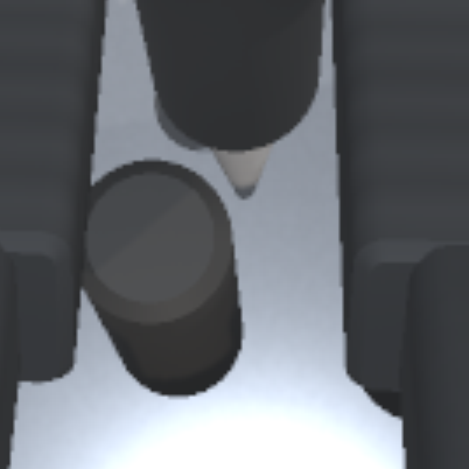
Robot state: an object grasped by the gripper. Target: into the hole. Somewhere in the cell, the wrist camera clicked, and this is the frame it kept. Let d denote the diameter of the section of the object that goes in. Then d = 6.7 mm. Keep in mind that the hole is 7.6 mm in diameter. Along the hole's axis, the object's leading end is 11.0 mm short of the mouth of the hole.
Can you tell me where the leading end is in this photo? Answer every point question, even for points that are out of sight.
(244, 189)

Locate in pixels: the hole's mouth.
(204, 102)

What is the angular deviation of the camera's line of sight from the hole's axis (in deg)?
14

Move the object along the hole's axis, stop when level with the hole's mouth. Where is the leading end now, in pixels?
(247, 219)

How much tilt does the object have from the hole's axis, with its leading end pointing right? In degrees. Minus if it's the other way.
0

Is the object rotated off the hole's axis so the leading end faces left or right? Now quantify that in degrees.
0 degrees

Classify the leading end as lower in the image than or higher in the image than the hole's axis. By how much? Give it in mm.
8.8 mm lower
